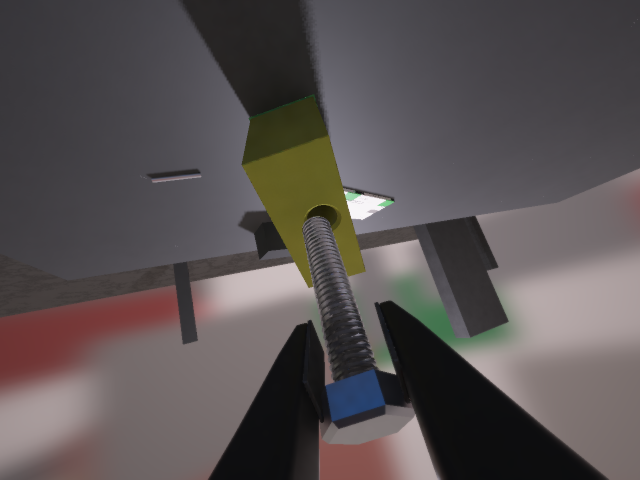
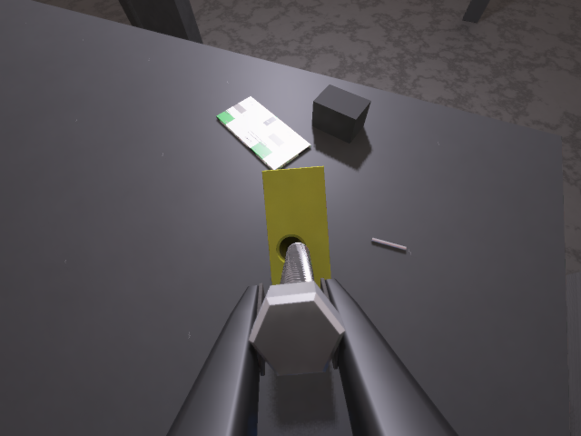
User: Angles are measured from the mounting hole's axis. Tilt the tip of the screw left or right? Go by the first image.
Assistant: Right
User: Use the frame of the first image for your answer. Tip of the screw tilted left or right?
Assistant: Left
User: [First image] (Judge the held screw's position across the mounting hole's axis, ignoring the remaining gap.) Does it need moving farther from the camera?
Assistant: Yes.
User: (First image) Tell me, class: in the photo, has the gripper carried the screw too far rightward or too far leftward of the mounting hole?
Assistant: It has carried it too far leftward.
